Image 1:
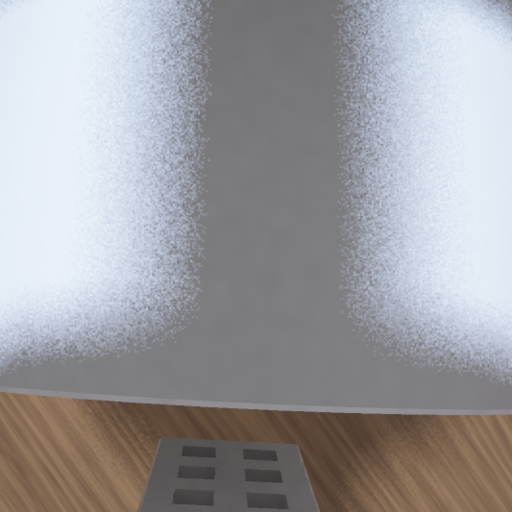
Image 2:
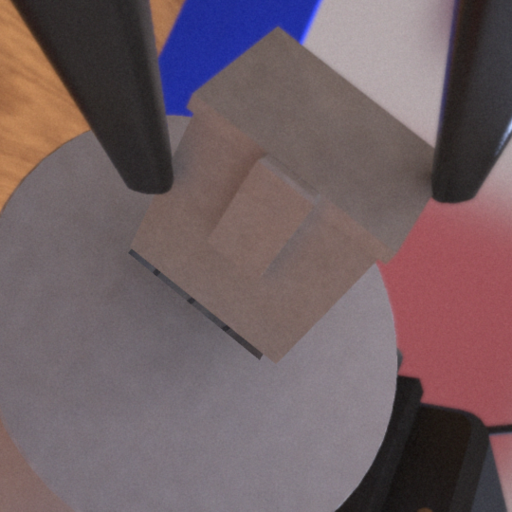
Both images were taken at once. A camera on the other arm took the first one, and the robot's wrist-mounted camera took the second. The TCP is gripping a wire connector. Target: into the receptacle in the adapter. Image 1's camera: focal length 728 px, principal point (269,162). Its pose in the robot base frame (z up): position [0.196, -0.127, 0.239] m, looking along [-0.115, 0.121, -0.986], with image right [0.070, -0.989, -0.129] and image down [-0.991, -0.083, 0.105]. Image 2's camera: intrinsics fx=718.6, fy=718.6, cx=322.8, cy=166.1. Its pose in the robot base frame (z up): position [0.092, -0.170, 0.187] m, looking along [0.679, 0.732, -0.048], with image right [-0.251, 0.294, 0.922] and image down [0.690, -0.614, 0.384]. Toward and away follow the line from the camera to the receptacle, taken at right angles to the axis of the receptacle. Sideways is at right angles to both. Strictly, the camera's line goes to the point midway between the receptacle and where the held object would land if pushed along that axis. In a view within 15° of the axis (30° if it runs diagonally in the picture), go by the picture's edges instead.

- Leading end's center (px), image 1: (230,474)
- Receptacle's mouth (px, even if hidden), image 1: (188,377)
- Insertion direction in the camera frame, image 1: [0.05, -0.97, 0.24]
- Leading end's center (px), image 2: (236,266)
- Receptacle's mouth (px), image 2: (223,266)
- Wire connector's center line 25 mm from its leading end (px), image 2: (326,138)
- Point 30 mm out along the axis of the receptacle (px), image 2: (353,156)
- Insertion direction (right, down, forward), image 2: [-0.54, 0.47, 0.70]
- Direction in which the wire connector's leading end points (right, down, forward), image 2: [-0.43, 0.58, 0.69]
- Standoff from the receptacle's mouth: 8.1 mm
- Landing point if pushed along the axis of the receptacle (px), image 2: (207,289)
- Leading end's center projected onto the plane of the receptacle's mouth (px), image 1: (235,380)
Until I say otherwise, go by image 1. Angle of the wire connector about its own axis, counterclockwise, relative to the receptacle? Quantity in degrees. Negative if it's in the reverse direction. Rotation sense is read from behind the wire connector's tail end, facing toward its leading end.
-5
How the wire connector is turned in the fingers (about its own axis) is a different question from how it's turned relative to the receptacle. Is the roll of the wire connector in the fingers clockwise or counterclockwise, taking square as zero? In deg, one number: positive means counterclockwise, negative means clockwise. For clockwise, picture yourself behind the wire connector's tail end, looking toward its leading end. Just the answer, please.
-27
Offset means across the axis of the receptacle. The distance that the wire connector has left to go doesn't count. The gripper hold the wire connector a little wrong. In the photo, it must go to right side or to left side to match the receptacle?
Left side
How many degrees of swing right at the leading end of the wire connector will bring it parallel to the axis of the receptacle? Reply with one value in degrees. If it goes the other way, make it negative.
0
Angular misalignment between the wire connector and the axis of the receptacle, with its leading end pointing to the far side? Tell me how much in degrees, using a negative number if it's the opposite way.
-9
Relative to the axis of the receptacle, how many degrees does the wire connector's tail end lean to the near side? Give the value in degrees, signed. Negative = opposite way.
-9
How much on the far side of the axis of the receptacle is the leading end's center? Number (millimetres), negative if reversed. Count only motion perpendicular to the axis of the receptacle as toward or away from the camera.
-0.4
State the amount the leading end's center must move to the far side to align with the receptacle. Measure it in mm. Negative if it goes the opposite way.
0.4
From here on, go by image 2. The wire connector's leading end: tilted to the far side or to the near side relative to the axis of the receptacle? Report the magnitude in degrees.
Far side, 1°
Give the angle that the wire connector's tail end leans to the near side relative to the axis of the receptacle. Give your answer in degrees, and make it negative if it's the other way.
1
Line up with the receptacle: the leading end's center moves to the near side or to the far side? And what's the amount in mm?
Far side, 4.2 mm
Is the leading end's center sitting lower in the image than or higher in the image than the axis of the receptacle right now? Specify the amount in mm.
Lower, 0.9 mm
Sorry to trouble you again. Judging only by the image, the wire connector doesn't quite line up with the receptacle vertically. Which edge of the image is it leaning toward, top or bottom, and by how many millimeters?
Bottom, 0.9 mm
